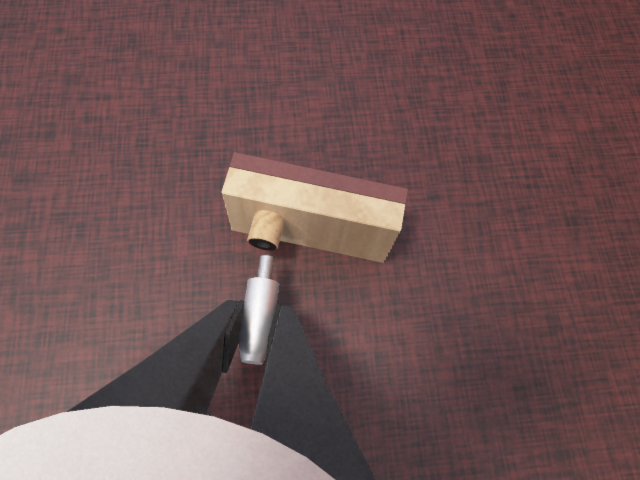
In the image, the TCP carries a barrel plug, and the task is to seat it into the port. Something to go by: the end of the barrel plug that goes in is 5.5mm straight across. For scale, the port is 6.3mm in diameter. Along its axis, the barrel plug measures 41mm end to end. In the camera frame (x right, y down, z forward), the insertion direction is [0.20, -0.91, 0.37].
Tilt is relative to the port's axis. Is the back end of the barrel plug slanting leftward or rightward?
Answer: It slants rightward.
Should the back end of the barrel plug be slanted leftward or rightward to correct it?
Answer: It should be slanted leftward.
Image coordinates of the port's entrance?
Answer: (262, 244)
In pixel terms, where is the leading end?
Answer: (267, 255)
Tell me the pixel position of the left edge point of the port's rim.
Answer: (254, 242)
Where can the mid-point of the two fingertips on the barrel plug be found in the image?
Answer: (259, 319)
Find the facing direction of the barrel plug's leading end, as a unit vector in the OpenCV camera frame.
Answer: [0.10, -0.92, 0.37]
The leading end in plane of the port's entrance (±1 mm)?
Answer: No
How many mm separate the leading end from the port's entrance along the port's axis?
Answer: 4.3 mm
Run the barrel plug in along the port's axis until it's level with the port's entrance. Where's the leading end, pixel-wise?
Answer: (270, 245)
